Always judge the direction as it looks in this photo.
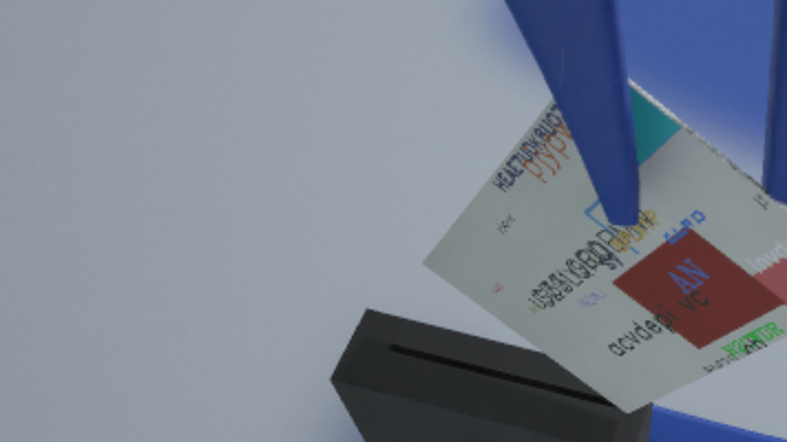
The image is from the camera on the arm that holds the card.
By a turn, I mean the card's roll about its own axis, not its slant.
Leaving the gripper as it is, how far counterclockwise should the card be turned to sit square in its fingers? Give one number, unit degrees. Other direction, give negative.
29
